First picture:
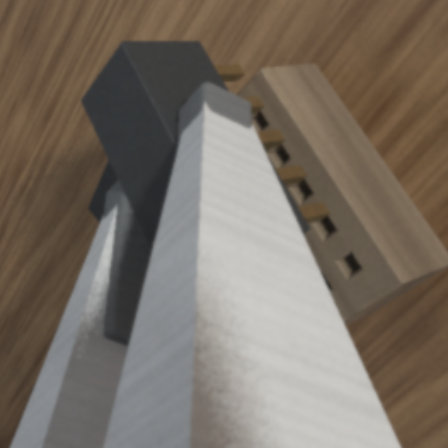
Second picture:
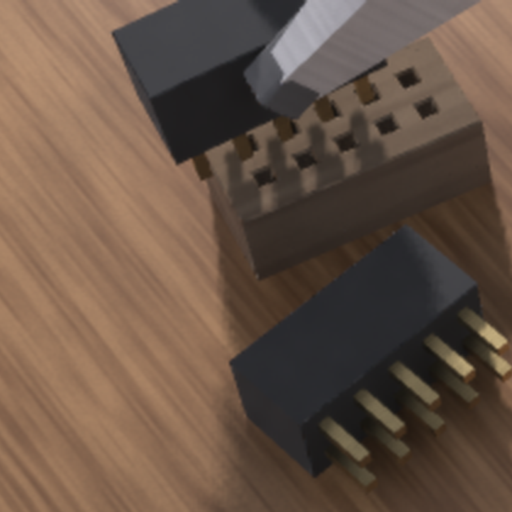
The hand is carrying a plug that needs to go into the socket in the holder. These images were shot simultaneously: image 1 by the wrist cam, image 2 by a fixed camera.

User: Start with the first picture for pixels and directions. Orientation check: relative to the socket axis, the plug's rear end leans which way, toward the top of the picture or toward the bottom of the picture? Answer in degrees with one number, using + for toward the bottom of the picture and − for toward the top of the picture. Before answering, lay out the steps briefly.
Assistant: Leading end at [266, 150]
20 mm back along its center line: [188, 159]
If it were straight, that would be at [193, 163]
The difference has a component of 5.2 px toward the top of the picture
At about 5.66 px/mm, that's 5.2 / 5.66 = 0.9 mm
Its rear end leans asin(0.9 / 20) = 3° that way, so its leading end points toward the bottom of the picture
=> -3

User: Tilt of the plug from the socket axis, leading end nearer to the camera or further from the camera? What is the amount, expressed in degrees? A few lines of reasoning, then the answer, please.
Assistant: If it were straight, the plug would be seen about 40° from end-on
It's seen about 43° from end-on
Its rear end leans 43 - 40 = 3° further from the camera, so its leading end points nearer to the camera
=> 3° nearer
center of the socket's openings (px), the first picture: [287, 201]
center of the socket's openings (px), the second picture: [336, 126]
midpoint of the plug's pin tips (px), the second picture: [276, 120]
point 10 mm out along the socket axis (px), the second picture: [328, 90]
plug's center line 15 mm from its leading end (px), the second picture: [258, 68]
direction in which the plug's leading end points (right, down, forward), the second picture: [0.07, 0.46, 0.89]
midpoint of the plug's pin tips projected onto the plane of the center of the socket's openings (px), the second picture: [279, 130]
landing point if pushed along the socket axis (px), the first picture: [275, 148]

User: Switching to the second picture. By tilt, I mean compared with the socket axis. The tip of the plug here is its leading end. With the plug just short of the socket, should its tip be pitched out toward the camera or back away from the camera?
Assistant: Out toward the camera

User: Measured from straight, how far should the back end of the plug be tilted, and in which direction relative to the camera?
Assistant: 2°, away from the camera
